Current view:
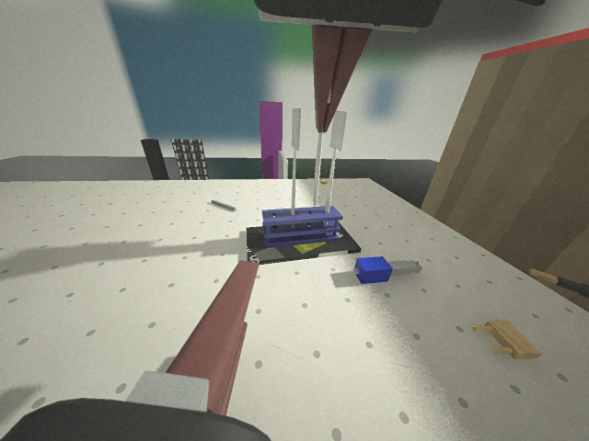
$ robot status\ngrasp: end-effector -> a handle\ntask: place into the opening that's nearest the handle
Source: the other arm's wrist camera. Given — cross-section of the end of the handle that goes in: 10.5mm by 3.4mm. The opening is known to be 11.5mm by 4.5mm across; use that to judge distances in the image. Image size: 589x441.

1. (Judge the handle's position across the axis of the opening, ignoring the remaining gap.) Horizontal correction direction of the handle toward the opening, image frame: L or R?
L
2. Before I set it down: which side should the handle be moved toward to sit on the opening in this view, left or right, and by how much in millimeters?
Left, 5.2 millimeters
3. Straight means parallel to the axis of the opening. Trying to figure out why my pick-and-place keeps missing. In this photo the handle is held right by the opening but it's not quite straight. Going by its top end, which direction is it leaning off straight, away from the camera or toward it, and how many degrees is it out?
Toward the camera, 8°
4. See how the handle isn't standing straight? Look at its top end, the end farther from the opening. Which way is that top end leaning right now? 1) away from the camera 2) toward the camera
2
